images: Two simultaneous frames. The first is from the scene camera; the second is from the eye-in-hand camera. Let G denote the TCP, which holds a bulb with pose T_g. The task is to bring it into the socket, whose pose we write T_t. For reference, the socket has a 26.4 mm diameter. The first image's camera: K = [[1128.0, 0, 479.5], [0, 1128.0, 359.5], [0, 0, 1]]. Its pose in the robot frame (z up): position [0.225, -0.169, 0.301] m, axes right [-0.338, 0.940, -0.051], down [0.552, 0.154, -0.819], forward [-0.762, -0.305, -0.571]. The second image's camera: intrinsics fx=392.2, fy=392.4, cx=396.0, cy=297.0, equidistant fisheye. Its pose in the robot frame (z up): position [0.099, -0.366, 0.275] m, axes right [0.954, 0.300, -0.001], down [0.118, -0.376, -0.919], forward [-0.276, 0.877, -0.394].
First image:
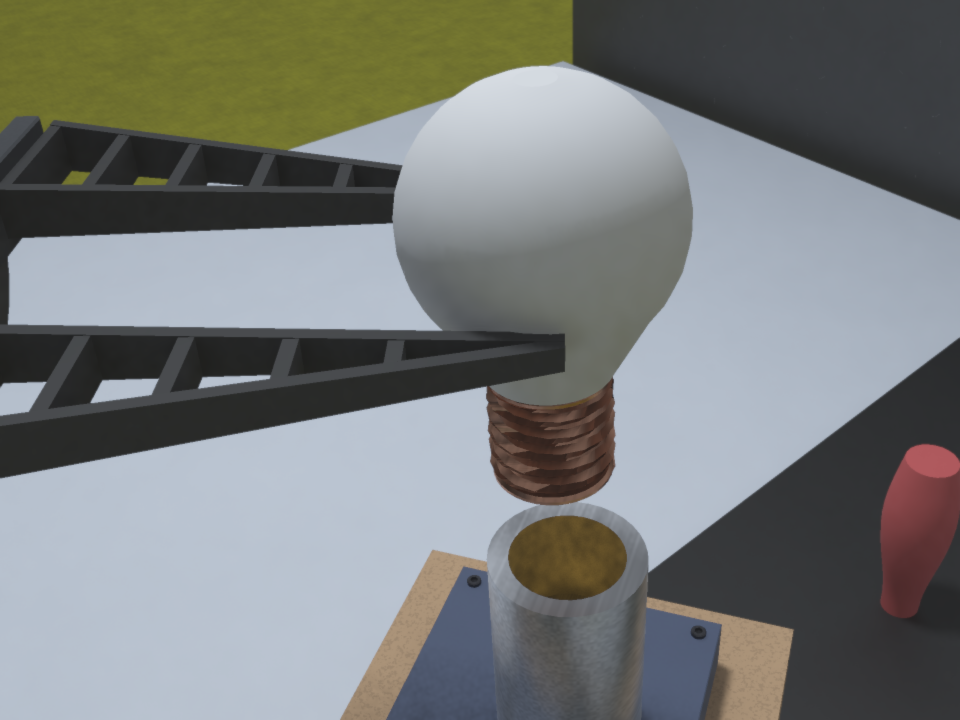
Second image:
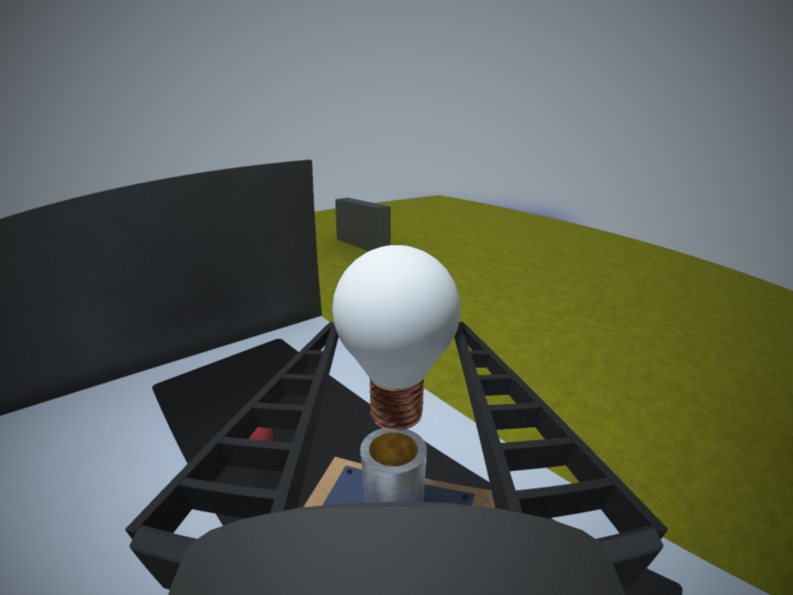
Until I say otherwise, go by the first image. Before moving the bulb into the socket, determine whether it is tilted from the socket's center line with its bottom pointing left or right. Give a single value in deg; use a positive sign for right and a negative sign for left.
1
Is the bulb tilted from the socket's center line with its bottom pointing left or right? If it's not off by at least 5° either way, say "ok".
ok
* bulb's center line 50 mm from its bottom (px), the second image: (396, 325)
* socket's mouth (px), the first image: (567, 556)
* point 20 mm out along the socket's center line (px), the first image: (566, 488)
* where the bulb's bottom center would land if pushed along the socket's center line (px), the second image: (396, 452)
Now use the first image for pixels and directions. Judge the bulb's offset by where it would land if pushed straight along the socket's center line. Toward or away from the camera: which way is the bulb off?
Toward the camera
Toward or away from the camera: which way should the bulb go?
Away from the camera
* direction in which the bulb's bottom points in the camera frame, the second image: [0.00, 0.91, 0.41]
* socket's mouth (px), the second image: (393, 448)
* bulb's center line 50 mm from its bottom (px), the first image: (543, 257)
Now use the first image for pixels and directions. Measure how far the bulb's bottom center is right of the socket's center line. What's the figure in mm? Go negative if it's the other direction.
-2.8
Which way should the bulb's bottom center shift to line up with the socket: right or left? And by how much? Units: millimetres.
right, 2.8 mm
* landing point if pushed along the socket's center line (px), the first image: (554, 561)
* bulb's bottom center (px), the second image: (396, 414)
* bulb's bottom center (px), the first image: (553, 467)
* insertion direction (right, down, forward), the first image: [0.05, 0.82, 0.57]
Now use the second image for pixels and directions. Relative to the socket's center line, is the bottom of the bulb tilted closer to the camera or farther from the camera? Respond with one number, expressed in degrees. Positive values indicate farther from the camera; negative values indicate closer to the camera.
1
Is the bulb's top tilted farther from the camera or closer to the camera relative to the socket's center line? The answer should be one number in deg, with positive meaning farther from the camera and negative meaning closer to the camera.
-1
